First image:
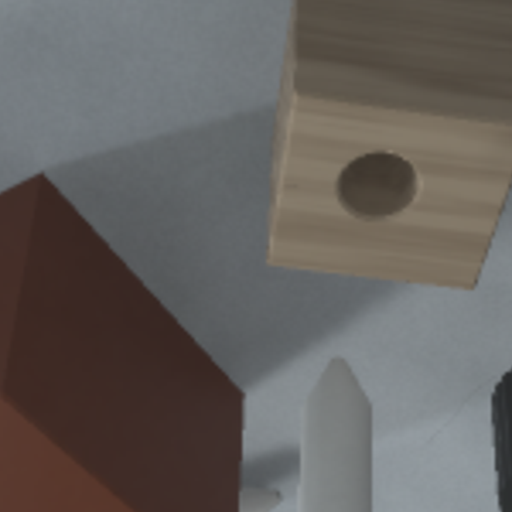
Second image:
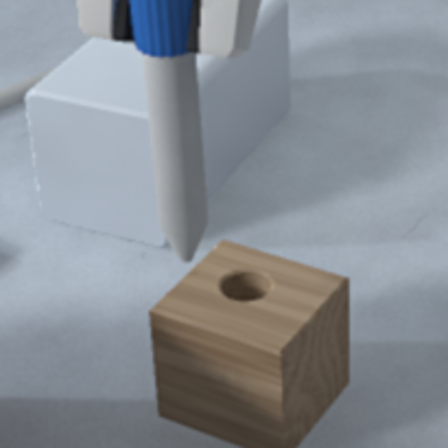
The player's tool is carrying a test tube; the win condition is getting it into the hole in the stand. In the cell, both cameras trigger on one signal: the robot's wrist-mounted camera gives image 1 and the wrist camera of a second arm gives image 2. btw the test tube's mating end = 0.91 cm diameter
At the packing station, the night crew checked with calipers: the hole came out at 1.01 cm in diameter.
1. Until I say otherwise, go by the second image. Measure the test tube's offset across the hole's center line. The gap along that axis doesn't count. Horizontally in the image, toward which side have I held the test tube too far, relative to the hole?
The left.

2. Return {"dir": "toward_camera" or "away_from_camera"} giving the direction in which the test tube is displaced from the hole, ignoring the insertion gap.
{"dir": "toward_camera"}

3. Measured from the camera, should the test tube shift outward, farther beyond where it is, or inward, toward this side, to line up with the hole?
Outward

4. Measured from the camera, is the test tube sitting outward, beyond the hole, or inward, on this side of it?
Inward
